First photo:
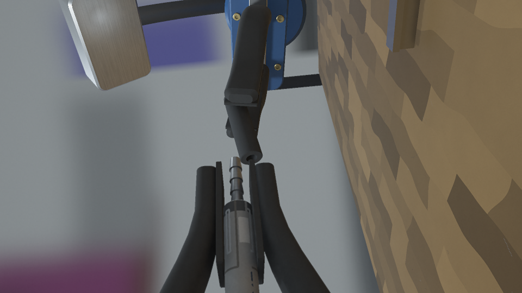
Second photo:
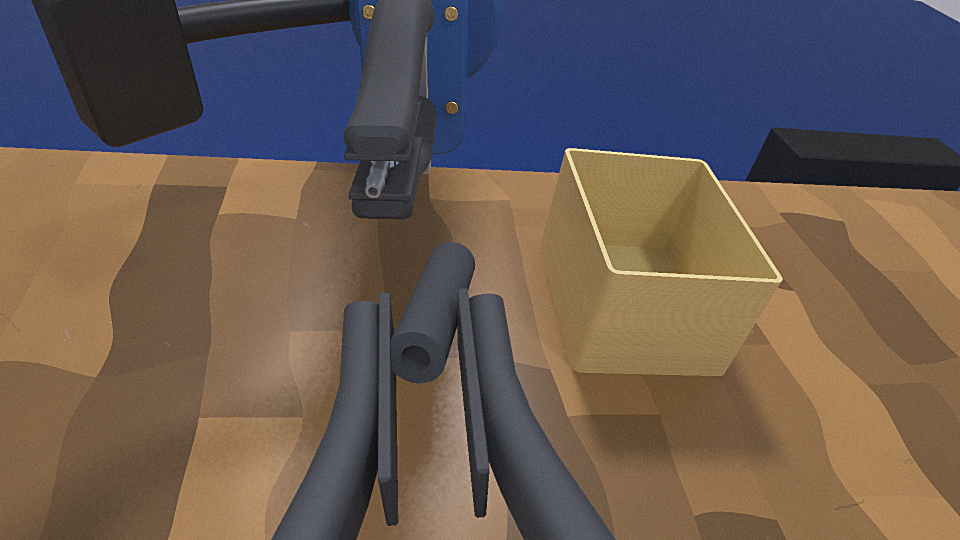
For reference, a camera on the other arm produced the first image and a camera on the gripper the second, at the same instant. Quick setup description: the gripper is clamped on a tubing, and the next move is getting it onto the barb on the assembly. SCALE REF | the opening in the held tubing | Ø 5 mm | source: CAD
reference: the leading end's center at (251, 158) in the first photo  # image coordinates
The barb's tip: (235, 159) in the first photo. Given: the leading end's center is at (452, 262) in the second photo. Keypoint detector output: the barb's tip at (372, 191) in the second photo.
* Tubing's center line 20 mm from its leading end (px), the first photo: (241, 125)
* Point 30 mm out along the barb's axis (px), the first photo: (232, 107)
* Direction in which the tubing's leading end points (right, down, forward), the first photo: [0.25, 0.77, -0.59]
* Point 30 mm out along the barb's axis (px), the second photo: (351, 263)
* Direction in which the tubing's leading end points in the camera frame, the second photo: [0.12, -0.43, 0.89]
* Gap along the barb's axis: 18.6 mm
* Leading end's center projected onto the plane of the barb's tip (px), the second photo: (455, 219)
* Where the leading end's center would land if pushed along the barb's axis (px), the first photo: (255, 192)
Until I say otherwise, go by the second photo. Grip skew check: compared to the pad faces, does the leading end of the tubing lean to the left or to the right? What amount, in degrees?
13° right
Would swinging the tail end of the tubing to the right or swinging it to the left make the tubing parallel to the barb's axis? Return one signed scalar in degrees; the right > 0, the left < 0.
+9
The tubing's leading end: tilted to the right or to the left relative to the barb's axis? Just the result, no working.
Right
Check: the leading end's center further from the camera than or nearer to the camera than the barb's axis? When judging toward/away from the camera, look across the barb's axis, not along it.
Further
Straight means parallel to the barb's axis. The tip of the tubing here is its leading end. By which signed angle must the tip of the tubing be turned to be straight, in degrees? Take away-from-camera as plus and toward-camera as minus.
-8°
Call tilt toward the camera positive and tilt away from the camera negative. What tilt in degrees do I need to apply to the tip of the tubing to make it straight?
+8°
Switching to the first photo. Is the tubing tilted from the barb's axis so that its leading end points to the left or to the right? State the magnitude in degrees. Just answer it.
9° right
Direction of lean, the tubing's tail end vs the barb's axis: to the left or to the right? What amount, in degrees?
9° left
